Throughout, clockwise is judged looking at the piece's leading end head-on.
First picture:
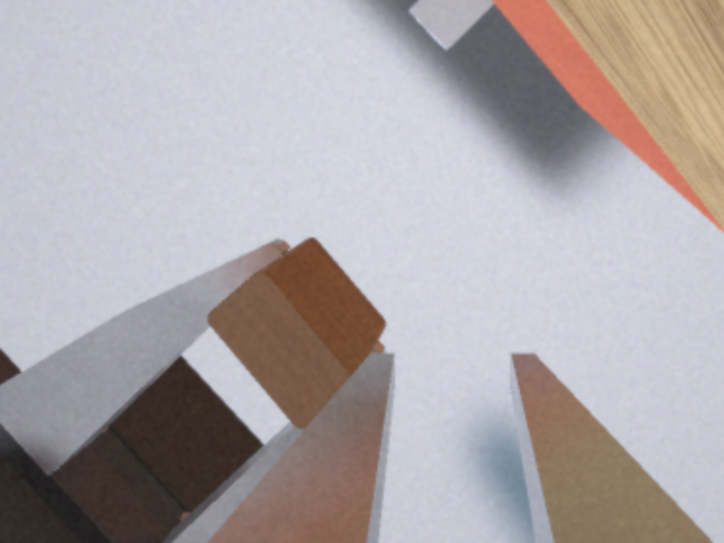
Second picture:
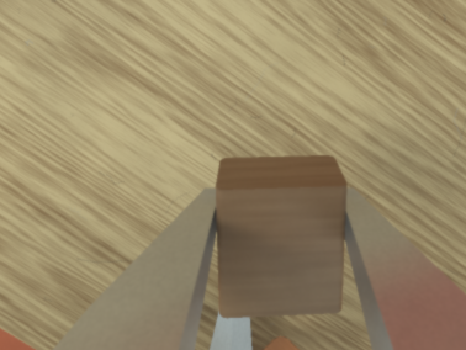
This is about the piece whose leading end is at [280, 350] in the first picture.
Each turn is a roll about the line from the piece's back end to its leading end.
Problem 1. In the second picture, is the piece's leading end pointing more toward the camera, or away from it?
Away

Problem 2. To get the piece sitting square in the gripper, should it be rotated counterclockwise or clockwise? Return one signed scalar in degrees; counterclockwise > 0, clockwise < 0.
+3
